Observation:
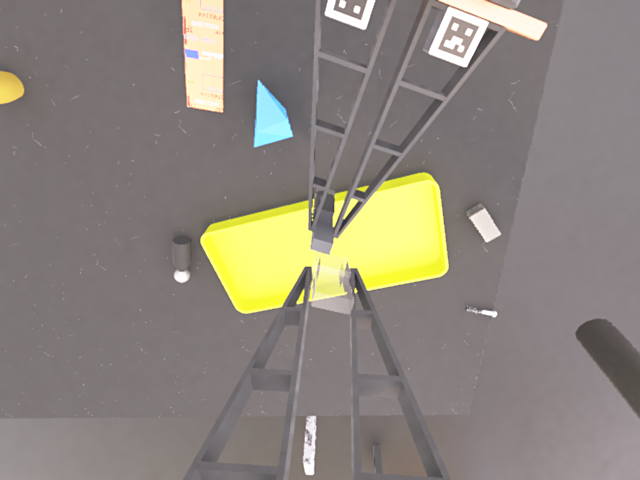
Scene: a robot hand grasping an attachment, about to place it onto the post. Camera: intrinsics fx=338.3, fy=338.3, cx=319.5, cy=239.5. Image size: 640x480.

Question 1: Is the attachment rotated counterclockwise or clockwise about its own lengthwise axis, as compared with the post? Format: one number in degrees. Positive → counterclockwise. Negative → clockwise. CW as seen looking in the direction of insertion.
3
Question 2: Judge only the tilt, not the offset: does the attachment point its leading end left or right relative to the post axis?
Left
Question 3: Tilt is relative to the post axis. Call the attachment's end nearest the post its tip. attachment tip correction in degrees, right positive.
2
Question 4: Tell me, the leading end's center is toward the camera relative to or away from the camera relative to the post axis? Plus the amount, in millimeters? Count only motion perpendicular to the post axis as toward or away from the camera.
Away, 3 mm
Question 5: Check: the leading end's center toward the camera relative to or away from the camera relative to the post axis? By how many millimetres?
Away, 3 mm
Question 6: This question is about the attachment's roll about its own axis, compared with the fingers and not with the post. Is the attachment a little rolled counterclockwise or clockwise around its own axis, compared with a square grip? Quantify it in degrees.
Clockwise, 13°
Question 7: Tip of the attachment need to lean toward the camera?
Yes
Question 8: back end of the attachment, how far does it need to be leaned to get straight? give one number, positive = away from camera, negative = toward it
+11°
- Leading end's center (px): x=329, y=265
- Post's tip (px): x=321, y=246
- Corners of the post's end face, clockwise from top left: x=313, y=238, x=333, y=244, x=329, y=255, x=309, y=249
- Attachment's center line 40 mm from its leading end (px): x=332, y=303
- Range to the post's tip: 18.8 cm
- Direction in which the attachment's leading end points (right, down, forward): [-0.01, -0.32, 0.95]
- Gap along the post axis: 14 mm
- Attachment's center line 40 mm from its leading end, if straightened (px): x=328, y=318
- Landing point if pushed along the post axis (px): x=329, y=251
